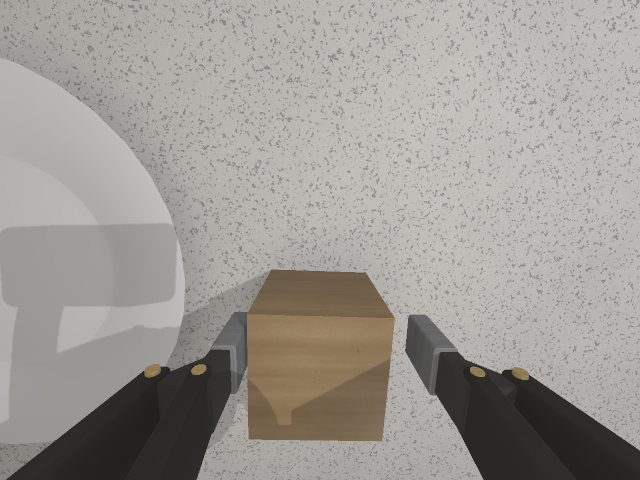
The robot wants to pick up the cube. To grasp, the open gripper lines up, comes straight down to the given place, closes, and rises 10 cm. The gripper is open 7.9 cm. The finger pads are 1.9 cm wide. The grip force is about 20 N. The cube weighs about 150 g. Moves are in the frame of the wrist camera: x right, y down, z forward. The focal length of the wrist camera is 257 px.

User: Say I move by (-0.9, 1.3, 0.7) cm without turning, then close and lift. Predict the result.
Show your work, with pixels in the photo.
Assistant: Open fingertips: (239, 351) and (385, 352)
Their height above the table: 3.9 cm
Way in: clear.
The fingers overlap it by 2.4 cm from their tips.
Width at the pads: 6.3 cm
Once gripped, the pads press on it head-on.
Weight: about 150 g
Center of mass: (317, 341), 0.2 cm horizontally from the middle of where it's gripped
The pads can hold that.
Answer: It's held firmly, and lifts cleanly.
